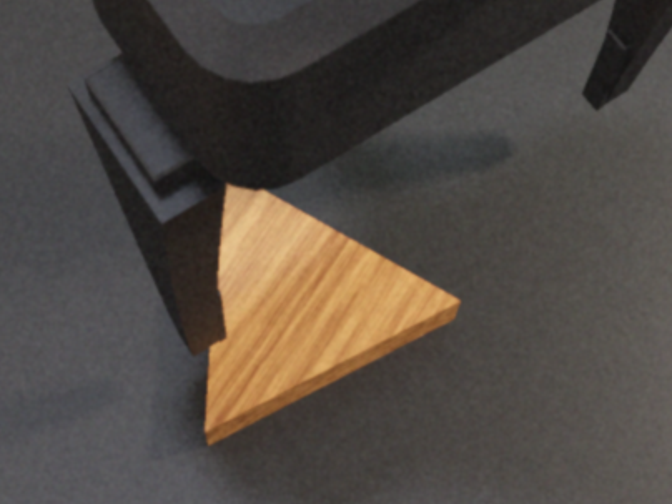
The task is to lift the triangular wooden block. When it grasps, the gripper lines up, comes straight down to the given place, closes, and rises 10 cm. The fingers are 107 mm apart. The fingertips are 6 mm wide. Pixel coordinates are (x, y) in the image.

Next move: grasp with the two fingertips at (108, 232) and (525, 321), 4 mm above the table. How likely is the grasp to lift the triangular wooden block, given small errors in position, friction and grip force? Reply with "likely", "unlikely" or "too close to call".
likely
